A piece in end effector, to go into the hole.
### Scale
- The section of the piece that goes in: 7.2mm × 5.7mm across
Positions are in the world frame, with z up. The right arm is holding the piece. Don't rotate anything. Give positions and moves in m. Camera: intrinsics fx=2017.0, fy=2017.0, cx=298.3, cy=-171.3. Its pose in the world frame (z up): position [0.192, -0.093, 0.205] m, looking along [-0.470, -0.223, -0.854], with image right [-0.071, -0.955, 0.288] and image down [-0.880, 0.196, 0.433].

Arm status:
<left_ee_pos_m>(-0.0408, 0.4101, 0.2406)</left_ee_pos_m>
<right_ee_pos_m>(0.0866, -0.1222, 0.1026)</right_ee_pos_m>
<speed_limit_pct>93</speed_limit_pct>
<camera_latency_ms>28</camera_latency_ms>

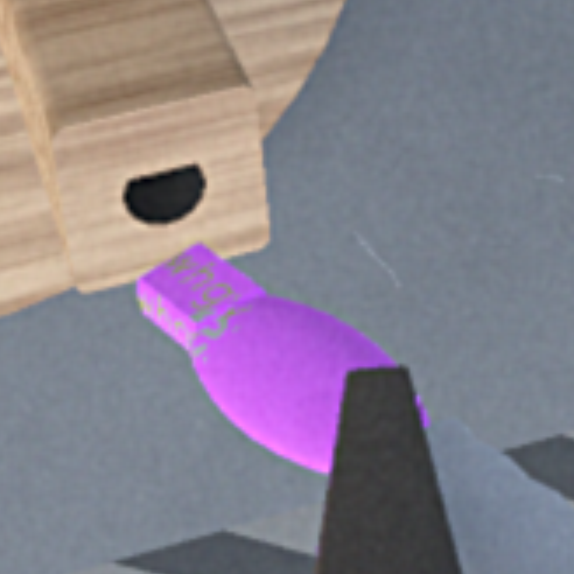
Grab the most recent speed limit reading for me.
93%
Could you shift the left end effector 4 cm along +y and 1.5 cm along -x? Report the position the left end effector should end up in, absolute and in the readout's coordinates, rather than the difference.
(-0.0558, 0.4501, 0.2406)
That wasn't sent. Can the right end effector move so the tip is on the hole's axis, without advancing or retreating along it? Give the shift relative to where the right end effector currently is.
(-0.0002, -0.0020, 0.0000)
